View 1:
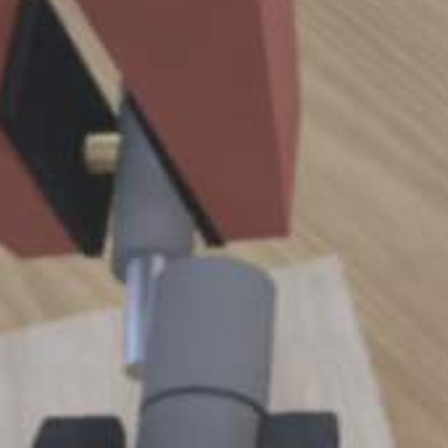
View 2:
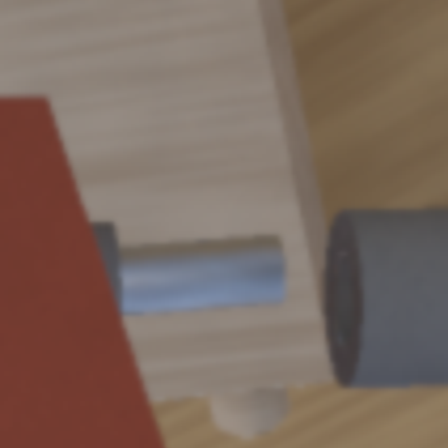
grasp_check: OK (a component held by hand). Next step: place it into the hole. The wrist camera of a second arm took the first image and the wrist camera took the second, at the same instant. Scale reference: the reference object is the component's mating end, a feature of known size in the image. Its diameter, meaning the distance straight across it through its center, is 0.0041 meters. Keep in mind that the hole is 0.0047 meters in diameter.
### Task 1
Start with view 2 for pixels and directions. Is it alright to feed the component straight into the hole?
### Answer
No. Swing the component's back end 3 degrees up in the image and 3 degrees toward the camera, pivoting on its tip. Move the component 1.7 mm down in the image and 15.0 mm toward the camera. Then guide it straight in.
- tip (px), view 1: [148, 371]
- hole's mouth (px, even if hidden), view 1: [215, 287]
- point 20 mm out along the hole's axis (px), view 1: [234, 73]
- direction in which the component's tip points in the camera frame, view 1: [0.05, 0.71, -0.70]
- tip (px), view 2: [280, 269]
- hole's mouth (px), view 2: [342, 299]
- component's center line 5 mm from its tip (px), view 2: [194, 275]
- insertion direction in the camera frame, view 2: [1.00, -0.02, -0.02]
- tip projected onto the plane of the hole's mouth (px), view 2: [285, 269]
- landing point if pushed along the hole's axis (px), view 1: [148, 374]
